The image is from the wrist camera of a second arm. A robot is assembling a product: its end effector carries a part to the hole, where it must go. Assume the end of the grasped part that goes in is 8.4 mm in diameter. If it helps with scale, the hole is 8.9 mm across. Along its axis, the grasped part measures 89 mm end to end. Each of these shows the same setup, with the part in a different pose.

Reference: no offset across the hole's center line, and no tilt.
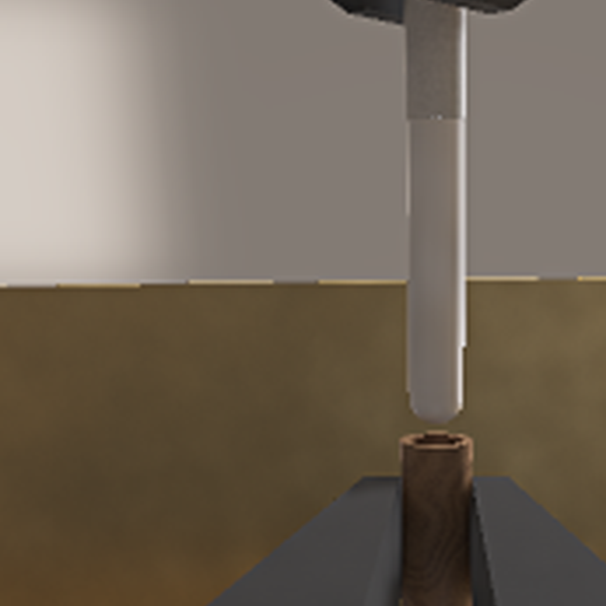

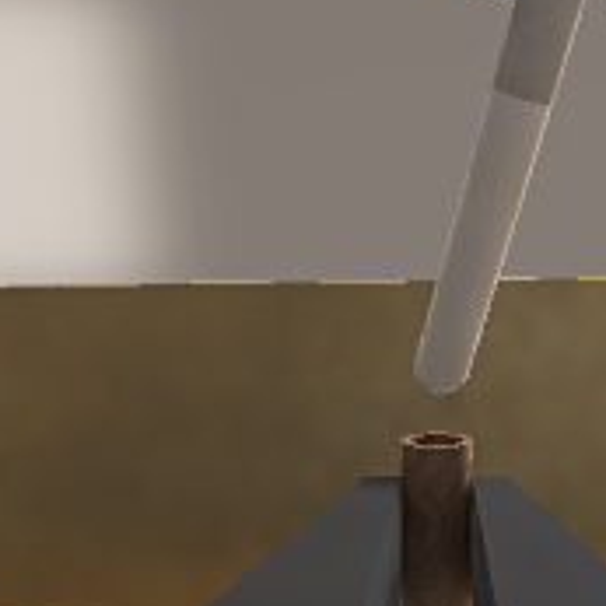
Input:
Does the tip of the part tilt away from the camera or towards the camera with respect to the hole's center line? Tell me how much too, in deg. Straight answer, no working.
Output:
Away, 15 degrees
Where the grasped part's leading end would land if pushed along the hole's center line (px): [434, 439]
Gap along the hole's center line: 8 mm

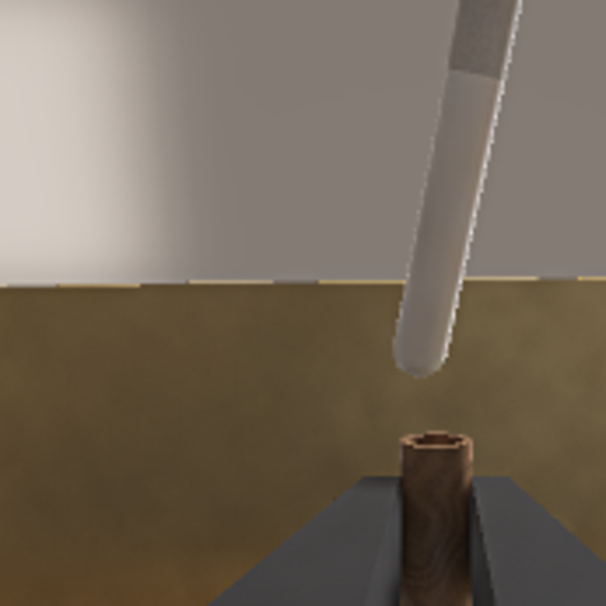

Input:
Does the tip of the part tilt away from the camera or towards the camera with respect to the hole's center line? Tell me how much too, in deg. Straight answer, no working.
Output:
Away, 5 degrees
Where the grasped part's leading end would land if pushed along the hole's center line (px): [415, 435]
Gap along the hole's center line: 10 mm

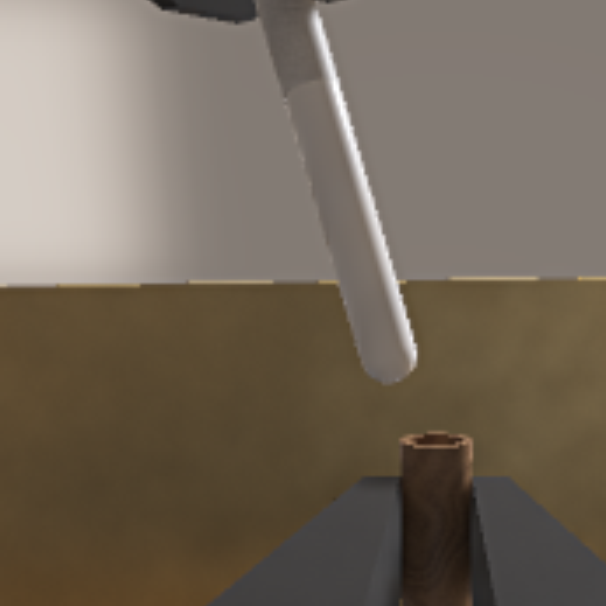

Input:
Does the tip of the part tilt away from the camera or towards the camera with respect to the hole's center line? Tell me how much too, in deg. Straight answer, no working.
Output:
Towards, 15 degrees
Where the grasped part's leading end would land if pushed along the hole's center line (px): [397, 447]
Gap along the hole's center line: 10 mm

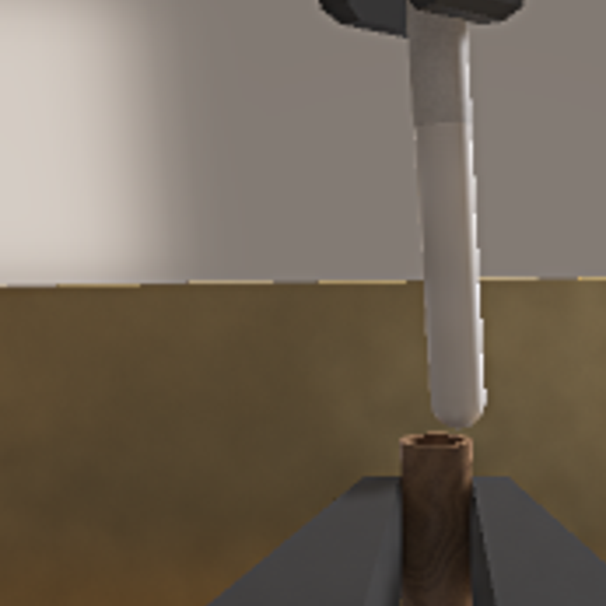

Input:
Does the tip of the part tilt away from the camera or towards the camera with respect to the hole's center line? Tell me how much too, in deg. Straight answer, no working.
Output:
Towards, 3 degrees
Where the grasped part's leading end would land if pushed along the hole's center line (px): [459, 441]
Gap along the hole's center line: 2 mm

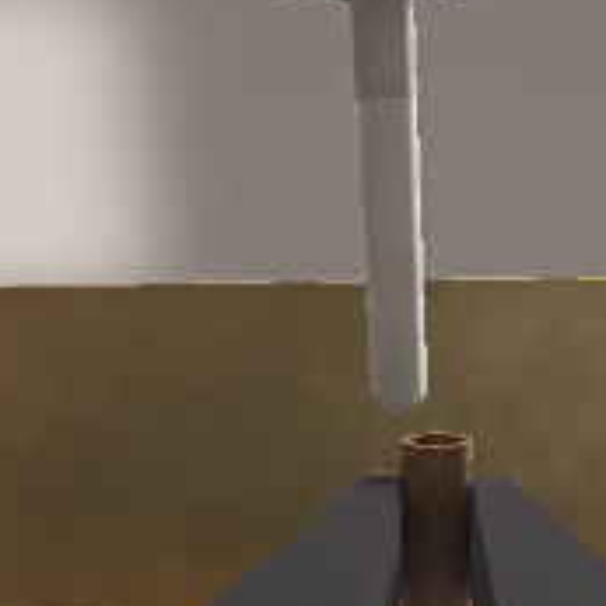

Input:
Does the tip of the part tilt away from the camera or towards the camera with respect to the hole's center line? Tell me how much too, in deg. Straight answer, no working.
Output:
Away, 2 degrees
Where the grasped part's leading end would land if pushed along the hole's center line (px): [400, 443]
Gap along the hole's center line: 5 mm

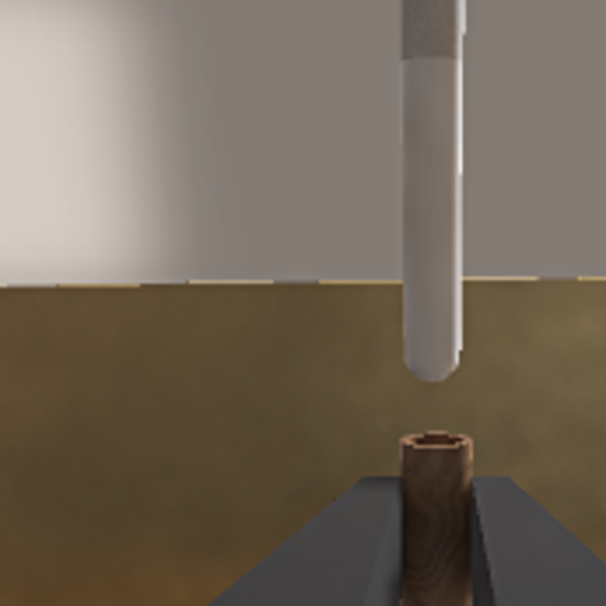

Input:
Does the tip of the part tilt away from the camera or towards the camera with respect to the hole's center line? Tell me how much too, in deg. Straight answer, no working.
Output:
Away, 3 degrees
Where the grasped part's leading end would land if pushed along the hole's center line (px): [431, 444]
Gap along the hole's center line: 10 mm

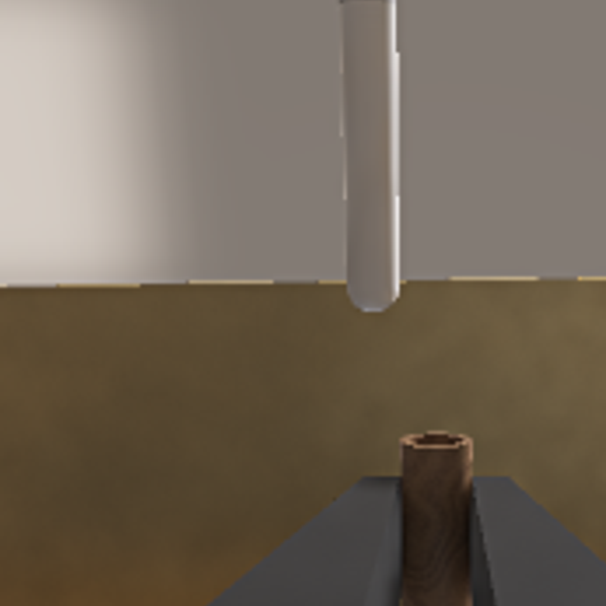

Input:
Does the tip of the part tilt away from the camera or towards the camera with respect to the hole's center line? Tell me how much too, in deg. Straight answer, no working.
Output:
0 degrees
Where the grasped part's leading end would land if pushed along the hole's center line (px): [375, 430]
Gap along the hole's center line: 19 mm
